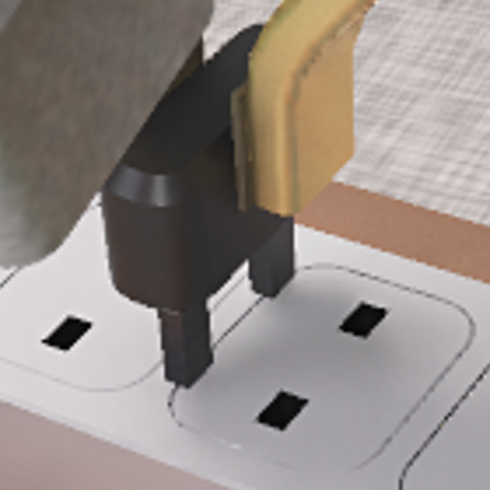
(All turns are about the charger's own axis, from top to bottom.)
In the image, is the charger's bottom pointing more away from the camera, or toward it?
away
